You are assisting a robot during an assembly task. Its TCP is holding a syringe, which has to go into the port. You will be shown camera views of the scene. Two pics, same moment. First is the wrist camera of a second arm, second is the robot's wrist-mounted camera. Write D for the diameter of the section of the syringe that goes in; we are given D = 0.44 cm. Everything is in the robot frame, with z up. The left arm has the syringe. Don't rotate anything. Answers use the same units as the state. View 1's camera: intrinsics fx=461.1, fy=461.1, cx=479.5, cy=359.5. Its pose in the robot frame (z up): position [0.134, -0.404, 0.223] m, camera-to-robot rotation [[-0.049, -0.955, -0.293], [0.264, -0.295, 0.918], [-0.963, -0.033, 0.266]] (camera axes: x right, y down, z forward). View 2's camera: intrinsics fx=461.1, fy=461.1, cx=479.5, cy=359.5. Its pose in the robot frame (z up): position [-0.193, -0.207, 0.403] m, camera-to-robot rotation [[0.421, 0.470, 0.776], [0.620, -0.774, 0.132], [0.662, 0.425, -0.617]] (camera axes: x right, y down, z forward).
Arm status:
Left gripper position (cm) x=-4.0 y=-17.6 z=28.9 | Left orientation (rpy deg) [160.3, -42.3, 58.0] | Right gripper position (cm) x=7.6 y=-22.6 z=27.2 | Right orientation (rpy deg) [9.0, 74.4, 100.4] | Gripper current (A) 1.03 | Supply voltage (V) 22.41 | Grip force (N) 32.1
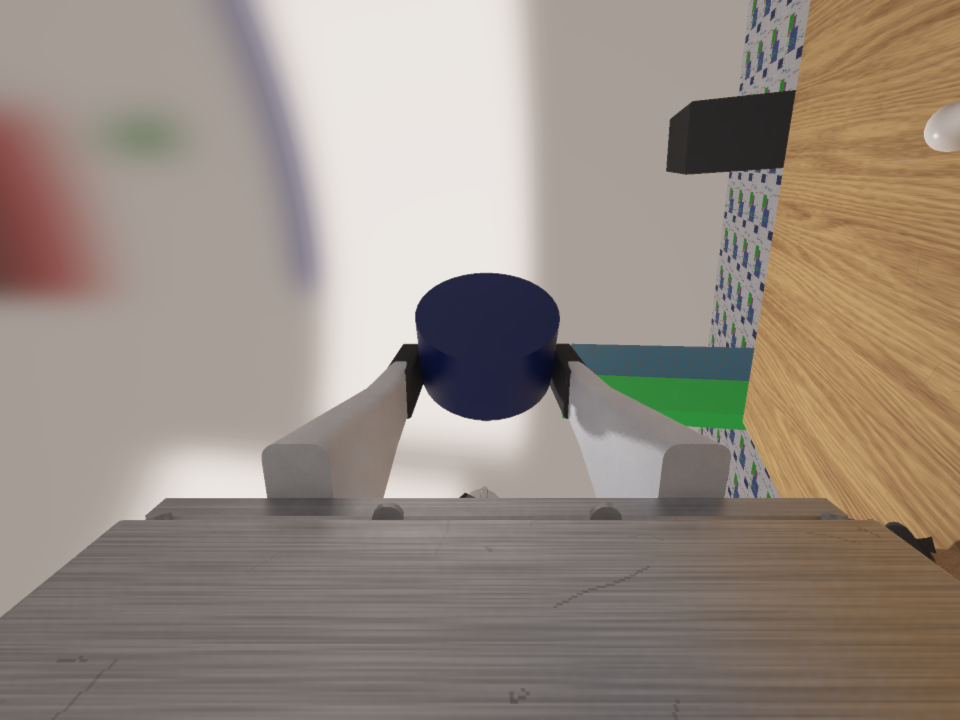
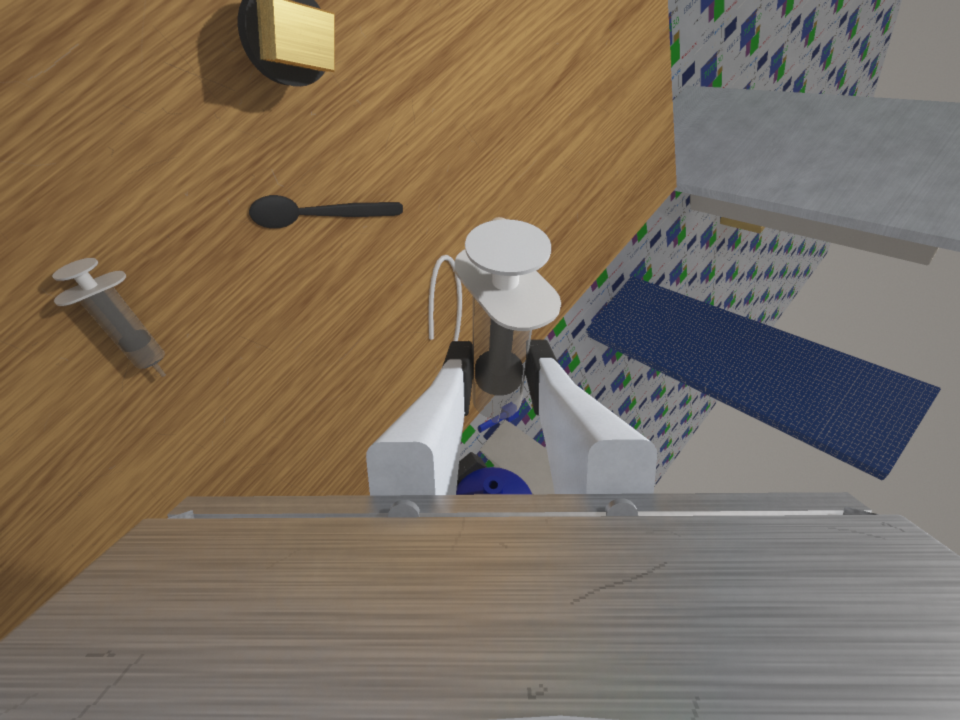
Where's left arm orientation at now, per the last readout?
[160.3, -42.3, 58.0]
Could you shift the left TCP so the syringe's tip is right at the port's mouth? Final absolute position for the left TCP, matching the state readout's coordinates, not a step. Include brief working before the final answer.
Now at x=-4.0 y=-17.6 z=28.9
Move by x=5.8 y=-2.8 z=-1.1
x: -4.0 + 5.8 = 1.8
y: -17.6 - 2.8 = -20.4
z: 28.9 - 1.1 = 27.8
Answer: x=1.8 y=-20.4 z=27.8
